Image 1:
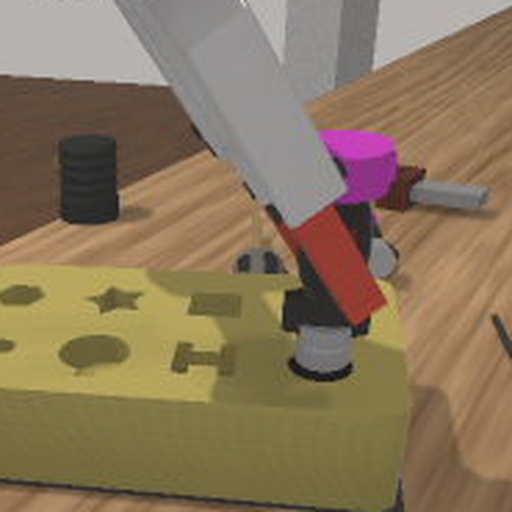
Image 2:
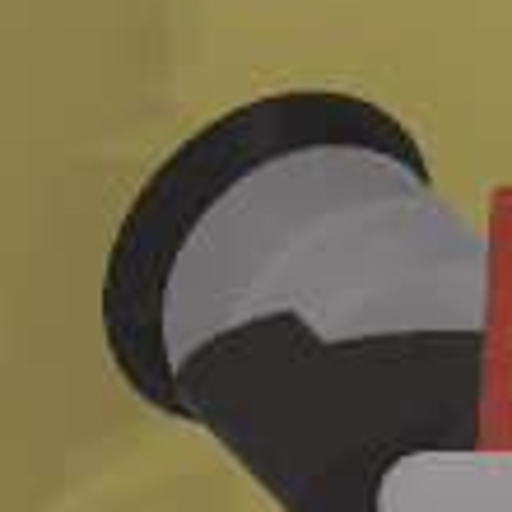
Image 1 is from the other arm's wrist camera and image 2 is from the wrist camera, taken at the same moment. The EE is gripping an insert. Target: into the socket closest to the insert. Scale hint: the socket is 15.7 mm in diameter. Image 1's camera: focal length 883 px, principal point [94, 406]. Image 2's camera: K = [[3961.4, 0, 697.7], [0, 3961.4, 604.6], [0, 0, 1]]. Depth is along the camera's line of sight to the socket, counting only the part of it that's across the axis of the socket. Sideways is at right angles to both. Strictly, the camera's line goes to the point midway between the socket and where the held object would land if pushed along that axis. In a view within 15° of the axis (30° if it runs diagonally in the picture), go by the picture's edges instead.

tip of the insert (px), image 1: [321, 358]
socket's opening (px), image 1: [320, 365]
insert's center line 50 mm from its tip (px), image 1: [341, 174]
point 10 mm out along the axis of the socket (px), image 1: [323, 332]
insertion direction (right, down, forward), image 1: [0.05, 0.84, 0.54]
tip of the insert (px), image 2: [297, 280]
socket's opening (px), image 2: [272, 260]
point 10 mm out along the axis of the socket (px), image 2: [383, 367]
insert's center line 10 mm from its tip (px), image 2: [409, 390]
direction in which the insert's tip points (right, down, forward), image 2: [-0.55, -0.53, 0.64]
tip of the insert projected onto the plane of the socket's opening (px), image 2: [275, 259]
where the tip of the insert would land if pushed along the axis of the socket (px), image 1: [321, 365]

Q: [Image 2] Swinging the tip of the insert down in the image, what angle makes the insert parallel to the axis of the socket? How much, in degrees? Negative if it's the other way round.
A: 0
